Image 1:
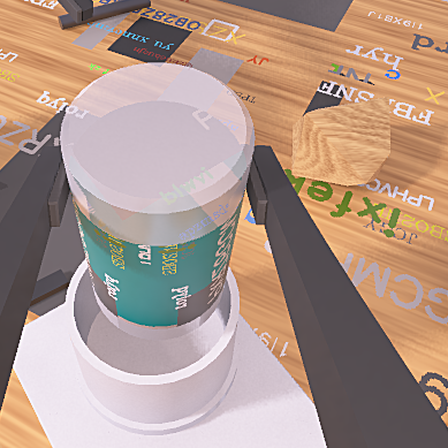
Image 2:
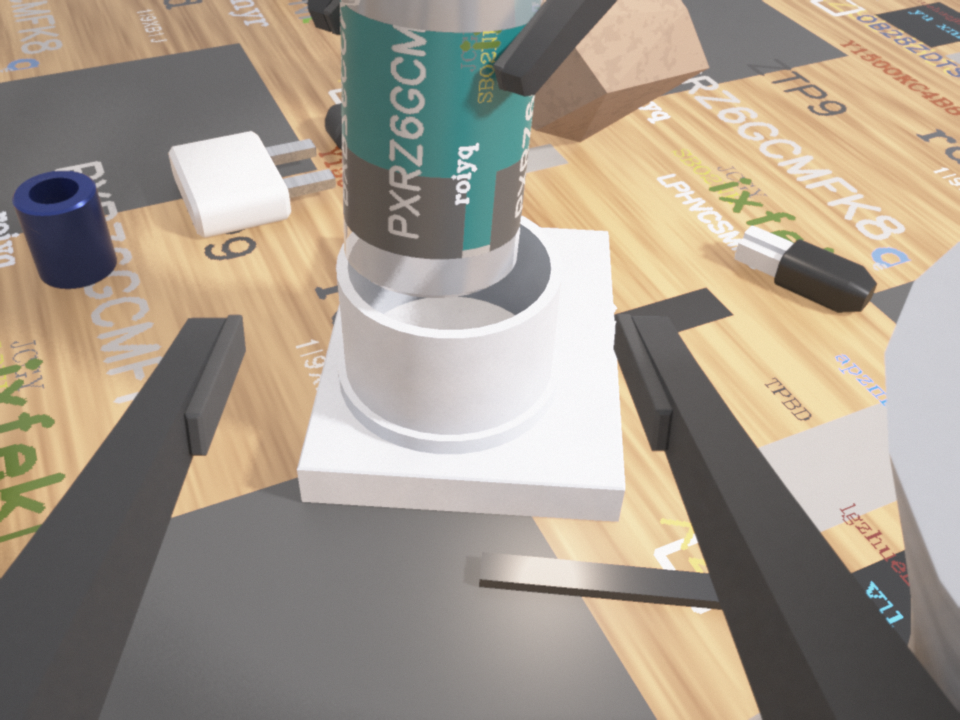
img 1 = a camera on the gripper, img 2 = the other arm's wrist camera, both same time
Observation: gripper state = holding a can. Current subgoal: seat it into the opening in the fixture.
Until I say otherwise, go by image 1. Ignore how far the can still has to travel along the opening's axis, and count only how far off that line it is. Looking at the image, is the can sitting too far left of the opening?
No
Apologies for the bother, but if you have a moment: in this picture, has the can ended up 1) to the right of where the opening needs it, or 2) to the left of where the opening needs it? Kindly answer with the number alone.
1
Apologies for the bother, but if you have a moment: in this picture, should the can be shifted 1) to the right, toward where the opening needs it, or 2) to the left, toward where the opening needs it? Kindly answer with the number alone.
2
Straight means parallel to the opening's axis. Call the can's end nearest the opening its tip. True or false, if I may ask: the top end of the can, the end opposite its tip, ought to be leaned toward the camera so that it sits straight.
False
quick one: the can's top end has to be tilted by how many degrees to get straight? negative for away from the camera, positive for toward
-7°
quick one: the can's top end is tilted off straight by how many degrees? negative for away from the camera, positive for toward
+7°
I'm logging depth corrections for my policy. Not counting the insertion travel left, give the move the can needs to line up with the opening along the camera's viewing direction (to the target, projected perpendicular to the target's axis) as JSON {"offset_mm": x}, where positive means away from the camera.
{"offset_mm": -4.6}
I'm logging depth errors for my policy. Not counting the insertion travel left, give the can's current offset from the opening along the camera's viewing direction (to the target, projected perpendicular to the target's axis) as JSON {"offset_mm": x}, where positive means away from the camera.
{"offset_mm": 4.6}
